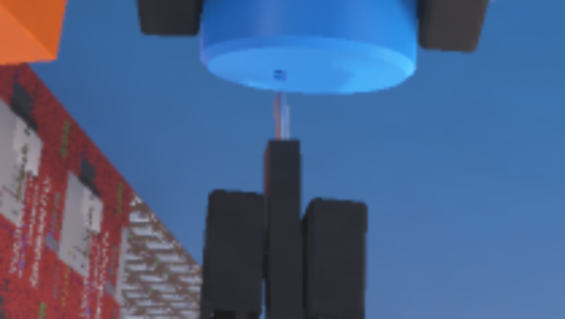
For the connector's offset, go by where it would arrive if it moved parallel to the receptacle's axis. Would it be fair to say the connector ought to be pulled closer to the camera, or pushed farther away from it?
pulled
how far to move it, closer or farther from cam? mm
closer, 4.3 mm
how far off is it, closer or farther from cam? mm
farther, 4.3 mm
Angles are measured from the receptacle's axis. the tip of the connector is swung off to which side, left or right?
left
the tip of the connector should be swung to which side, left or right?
right
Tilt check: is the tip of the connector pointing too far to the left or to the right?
left
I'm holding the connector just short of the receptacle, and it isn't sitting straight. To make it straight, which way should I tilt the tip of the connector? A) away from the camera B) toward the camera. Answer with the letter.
B
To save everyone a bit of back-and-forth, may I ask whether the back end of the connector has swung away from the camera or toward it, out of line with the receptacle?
Toward
